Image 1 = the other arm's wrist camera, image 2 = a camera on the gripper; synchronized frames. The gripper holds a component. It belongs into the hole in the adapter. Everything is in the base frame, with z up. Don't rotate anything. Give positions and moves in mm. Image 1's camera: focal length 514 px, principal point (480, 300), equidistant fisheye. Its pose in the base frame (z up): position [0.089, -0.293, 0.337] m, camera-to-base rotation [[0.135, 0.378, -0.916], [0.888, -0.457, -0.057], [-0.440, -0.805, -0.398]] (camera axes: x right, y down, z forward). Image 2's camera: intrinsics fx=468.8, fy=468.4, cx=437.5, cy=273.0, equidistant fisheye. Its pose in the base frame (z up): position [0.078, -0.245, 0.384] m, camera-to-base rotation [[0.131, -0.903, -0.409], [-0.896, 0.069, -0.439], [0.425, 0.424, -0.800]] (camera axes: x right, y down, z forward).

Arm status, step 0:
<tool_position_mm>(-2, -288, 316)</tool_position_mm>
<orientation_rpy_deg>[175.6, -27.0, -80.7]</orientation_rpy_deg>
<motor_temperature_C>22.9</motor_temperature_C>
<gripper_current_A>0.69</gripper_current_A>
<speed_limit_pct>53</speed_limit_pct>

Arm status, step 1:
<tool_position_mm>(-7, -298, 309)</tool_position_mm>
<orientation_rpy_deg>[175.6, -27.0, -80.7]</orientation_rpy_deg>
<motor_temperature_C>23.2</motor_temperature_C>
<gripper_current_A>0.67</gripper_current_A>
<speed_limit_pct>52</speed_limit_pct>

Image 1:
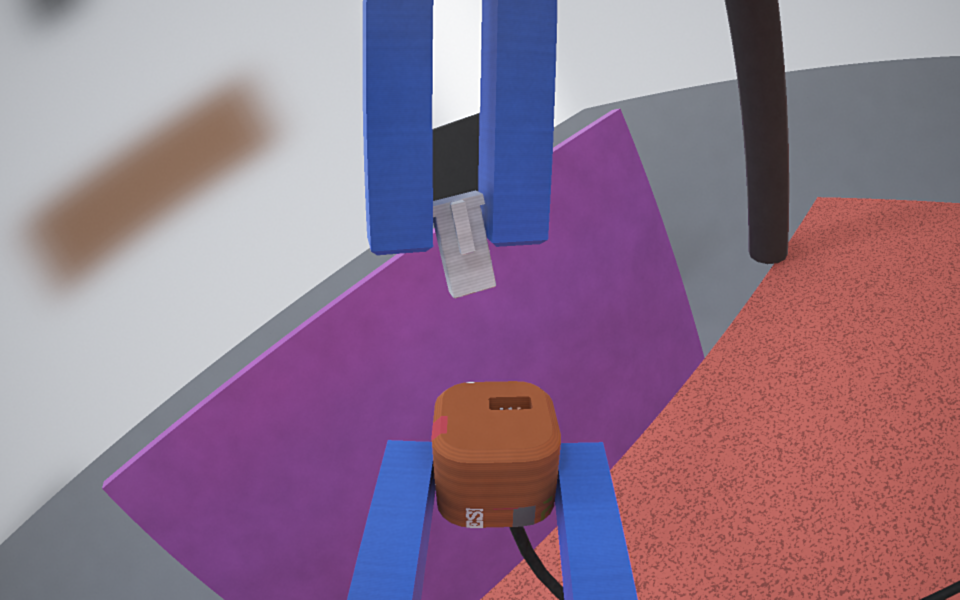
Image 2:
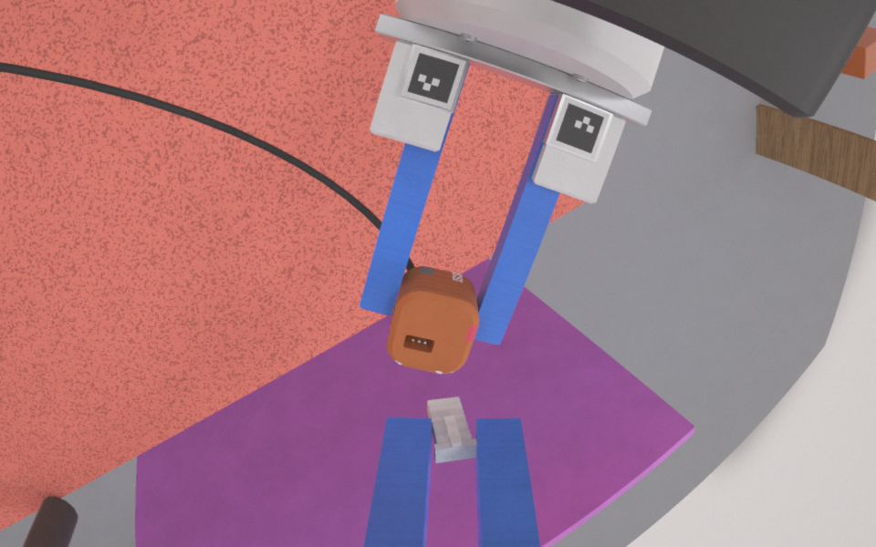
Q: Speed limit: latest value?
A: 52%
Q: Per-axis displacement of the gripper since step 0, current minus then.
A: (-5, -10, -7)
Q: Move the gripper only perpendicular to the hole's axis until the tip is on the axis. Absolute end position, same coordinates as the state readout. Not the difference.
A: (-6, -291, 306)
